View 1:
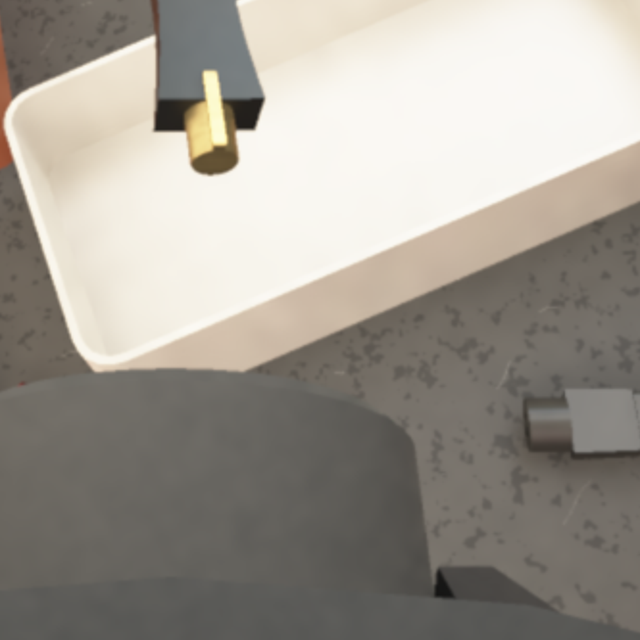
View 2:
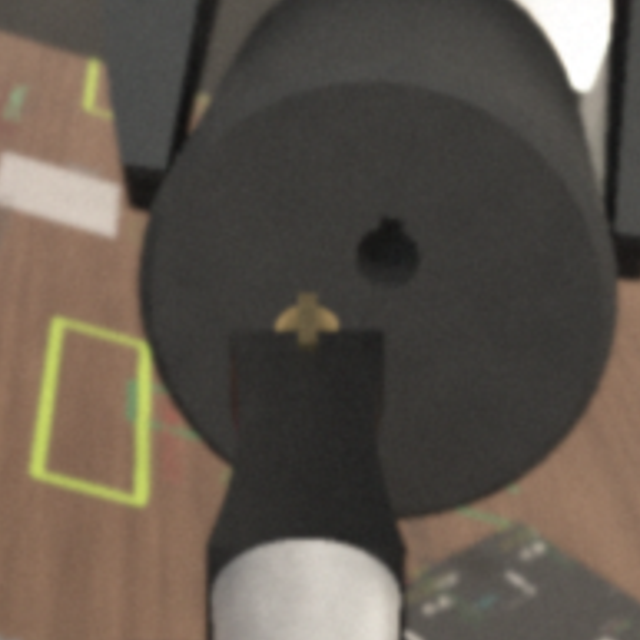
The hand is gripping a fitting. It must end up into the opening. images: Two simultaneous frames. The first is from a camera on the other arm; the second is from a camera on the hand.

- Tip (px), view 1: (215, 163)
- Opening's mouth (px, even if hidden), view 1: (163, 433)
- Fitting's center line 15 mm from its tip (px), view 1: (198, 41)
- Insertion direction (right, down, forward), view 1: [0.00, 0.84, -0.54]
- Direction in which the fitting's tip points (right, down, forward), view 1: [0.09, 0.84, -0.54]
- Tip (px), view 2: (307, 335)
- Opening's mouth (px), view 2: (387, 258)
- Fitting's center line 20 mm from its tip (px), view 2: (306, 470)
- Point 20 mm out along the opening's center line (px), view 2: (374, 351)
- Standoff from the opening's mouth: 25.4 mm
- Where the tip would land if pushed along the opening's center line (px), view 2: (334, 219)
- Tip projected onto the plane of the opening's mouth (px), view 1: (222, 423)
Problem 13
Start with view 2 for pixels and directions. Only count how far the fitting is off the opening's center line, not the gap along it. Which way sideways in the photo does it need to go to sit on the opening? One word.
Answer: right
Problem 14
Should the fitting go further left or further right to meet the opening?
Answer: right
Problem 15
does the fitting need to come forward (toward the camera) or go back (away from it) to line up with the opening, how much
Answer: back, 2.4 mm
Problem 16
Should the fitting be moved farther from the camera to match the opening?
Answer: Yes
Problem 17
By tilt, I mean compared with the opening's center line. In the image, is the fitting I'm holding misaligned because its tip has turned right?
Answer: No
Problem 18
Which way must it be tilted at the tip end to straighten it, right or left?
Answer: right
